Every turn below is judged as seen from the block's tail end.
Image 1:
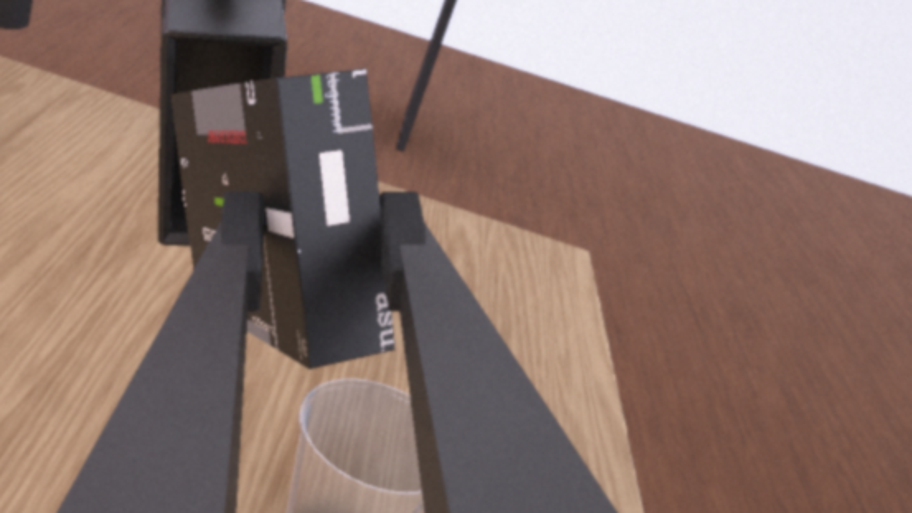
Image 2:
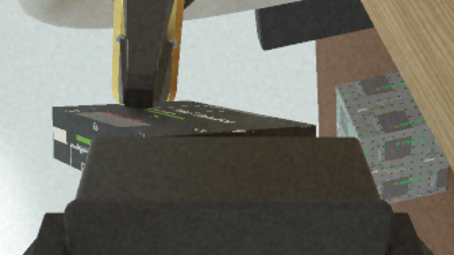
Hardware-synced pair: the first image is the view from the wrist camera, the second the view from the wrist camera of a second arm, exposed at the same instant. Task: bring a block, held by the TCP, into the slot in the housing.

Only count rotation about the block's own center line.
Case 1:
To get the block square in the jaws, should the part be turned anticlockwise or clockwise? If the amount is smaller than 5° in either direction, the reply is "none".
clockwise
